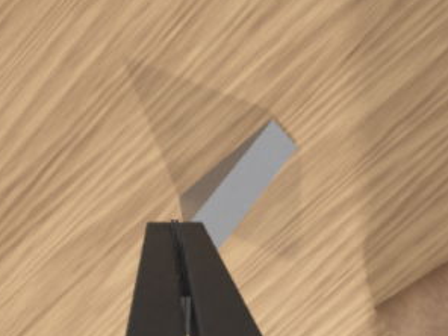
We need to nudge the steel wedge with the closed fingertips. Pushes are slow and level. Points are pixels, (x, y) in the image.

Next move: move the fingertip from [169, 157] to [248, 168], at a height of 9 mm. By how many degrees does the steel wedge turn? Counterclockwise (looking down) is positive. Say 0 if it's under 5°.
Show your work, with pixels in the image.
In the image, it goes mostly right.
The center of mass is at [226, 192]. Projected to the push's height, it's at [225, 187].
The push's line passes above the center of mass.
Pushing right, above the center of mass, turns it clockwise.
Answer: -30
